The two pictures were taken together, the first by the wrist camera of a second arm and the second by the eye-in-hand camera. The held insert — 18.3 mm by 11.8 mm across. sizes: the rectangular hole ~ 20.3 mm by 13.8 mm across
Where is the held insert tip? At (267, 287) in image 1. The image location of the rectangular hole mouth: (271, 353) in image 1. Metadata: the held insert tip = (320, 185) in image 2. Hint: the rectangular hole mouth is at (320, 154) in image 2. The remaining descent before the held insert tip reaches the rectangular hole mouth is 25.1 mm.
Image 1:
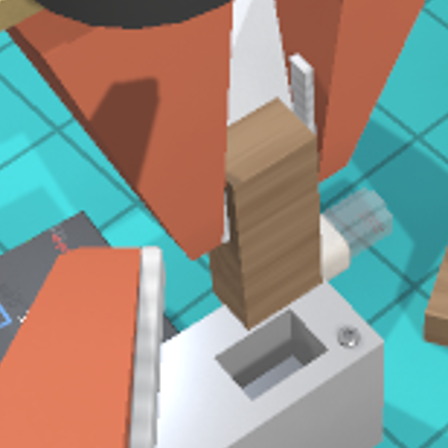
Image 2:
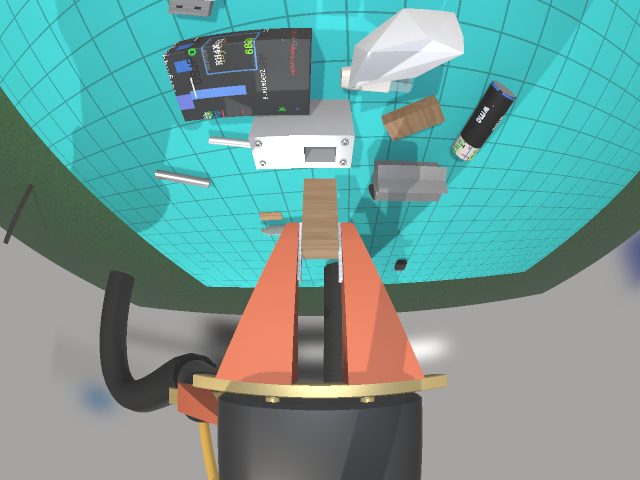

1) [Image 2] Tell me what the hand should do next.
Move the held insert 0.9 mm toward the viewer. Then guide it straight in.
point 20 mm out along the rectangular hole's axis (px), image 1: (266, 299)
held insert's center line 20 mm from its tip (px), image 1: (262, 225)
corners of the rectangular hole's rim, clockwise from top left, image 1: (213, 357), (289, 308), (328, 350), (251, 401)
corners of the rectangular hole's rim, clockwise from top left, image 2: (303, 146), (336, 146), (335, 162), (304, 162)
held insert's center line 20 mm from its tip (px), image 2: (320, 213)
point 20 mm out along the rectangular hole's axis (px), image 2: (320, 177)
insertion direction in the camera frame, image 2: [0.00, -0.89, 0.47]
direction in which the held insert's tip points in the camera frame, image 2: [0.00, -0.89, 0.47]
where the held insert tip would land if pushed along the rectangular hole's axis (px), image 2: (320, 155)
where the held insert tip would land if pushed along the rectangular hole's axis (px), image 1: (273, 356)
